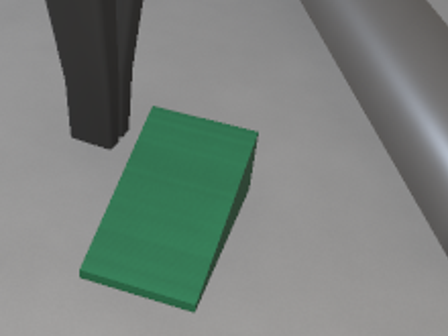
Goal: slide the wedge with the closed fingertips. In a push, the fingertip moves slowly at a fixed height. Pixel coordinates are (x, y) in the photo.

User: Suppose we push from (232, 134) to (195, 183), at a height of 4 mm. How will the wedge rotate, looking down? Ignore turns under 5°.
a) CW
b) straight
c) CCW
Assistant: b

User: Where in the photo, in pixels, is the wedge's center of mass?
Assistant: (179, 196)

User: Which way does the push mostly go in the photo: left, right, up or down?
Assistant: down
